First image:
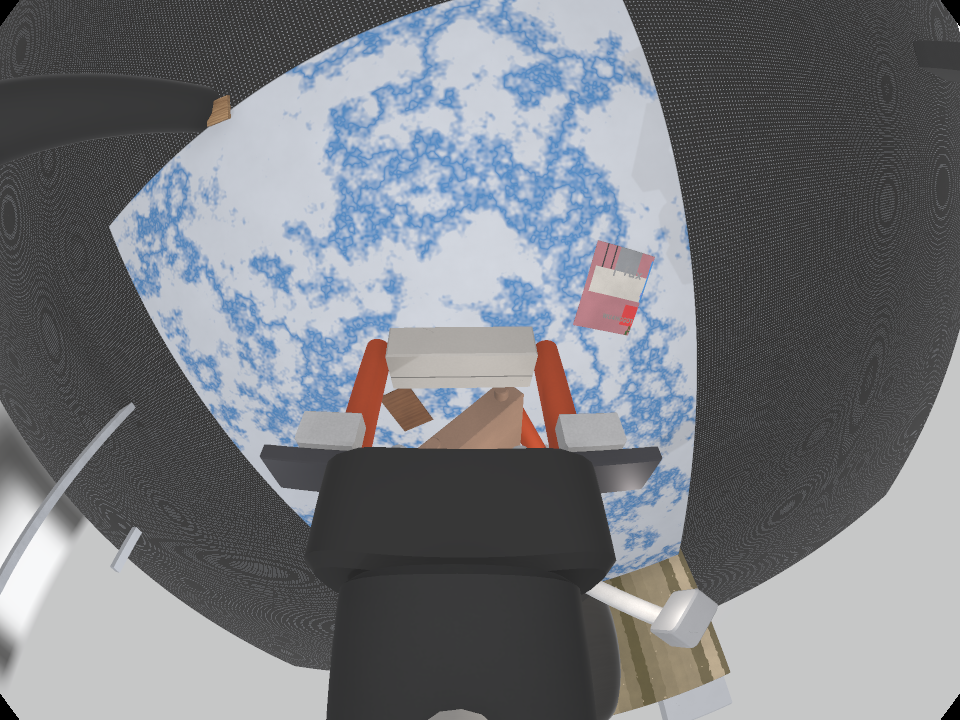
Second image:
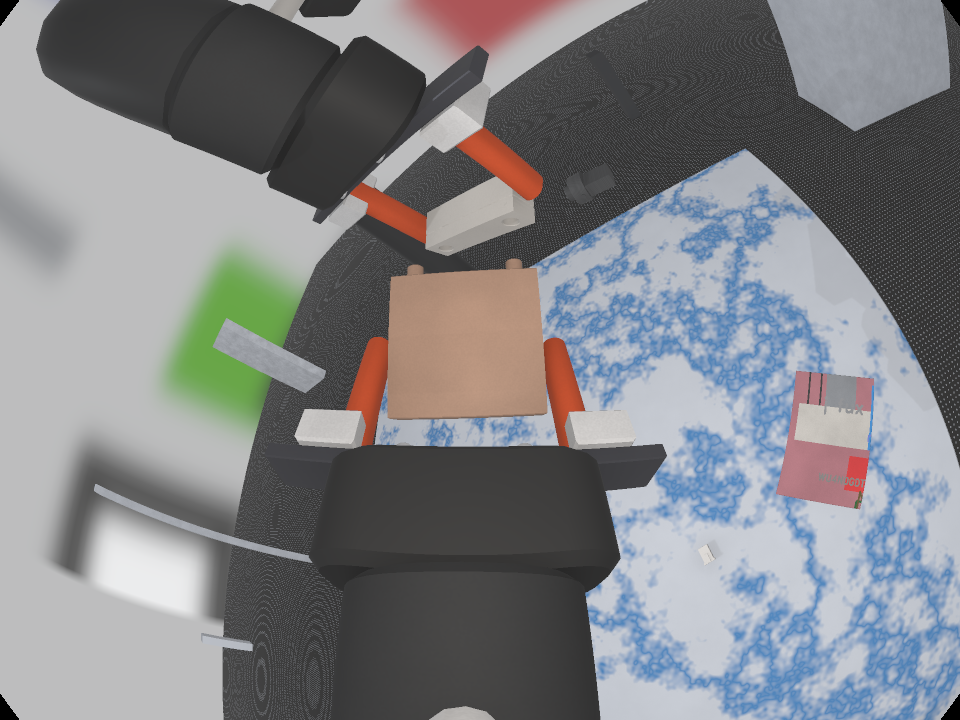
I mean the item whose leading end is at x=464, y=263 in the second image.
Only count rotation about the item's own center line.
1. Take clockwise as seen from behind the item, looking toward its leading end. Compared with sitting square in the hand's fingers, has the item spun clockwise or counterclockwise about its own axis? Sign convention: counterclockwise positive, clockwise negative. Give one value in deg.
+5
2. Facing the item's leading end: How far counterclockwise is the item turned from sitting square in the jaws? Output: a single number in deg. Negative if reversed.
-5
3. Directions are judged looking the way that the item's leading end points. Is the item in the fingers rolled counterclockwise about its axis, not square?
yes
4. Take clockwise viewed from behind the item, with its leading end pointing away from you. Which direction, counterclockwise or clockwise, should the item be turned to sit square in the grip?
clockwise
